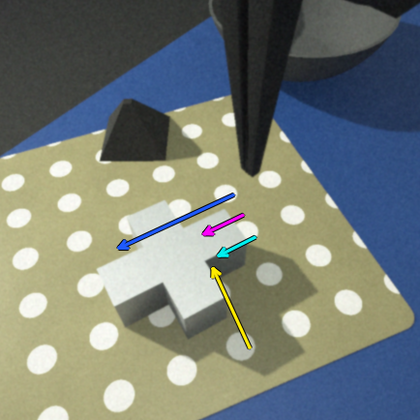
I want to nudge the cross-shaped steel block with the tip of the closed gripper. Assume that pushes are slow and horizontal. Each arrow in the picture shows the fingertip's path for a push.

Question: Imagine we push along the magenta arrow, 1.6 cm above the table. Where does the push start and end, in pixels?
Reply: From (242, 215) to (204, 233)

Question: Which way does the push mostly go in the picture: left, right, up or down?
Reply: left

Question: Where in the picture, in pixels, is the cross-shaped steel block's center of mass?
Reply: (175, 266)

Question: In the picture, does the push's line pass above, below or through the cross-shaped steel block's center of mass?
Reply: Above it

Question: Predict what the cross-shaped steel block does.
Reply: It slides, and turns counterclockwise by about 5° (seen from above).
